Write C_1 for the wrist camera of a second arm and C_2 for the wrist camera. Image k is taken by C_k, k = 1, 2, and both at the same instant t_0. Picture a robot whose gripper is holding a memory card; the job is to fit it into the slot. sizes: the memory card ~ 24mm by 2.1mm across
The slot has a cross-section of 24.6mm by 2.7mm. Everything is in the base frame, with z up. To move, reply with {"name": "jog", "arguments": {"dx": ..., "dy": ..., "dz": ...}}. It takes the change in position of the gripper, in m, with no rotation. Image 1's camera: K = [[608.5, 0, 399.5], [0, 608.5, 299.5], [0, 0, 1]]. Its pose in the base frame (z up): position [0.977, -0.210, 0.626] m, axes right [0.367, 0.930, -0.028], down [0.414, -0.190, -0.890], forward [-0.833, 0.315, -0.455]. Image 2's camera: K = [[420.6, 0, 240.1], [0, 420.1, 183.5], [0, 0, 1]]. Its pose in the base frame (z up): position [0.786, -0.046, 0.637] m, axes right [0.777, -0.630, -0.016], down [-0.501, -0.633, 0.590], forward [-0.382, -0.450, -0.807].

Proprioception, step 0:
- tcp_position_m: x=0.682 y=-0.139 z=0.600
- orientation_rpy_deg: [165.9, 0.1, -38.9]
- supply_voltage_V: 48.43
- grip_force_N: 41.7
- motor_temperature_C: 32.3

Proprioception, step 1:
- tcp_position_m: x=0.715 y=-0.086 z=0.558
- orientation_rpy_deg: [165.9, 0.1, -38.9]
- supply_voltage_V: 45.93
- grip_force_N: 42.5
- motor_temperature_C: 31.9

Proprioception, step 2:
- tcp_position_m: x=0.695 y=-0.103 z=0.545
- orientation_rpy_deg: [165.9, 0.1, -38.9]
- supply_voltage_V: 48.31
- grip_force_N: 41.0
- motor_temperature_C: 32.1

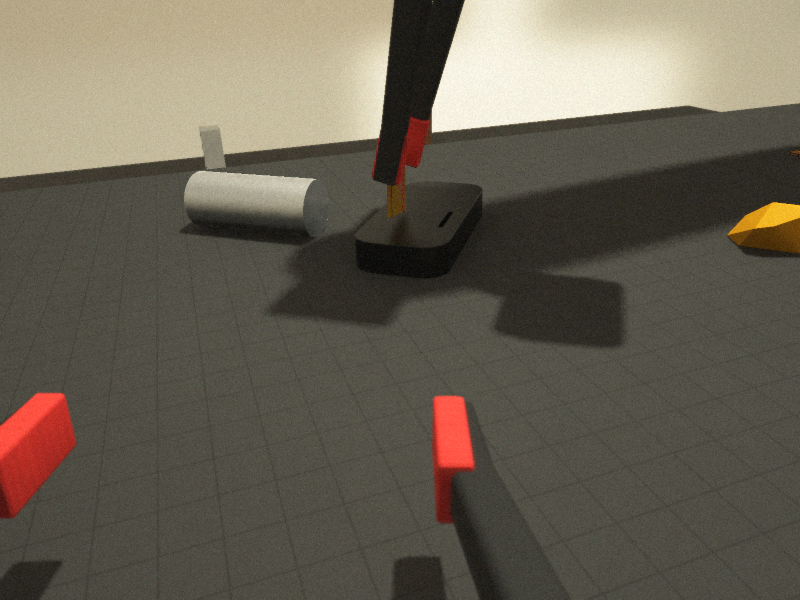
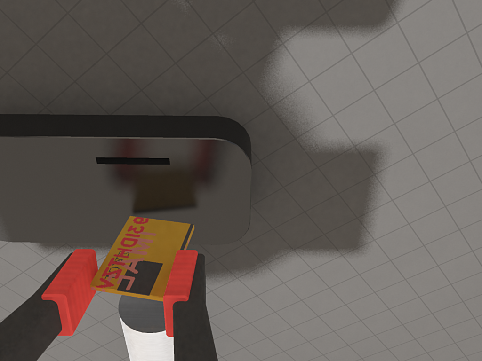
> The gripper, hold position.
{"name": "jog", "arguments": {"dx": 0.000, "dy": 0.000, "dz": 0.000}}

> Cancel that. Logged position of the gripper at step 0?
x=0.682 y=-0.139 z=0.600
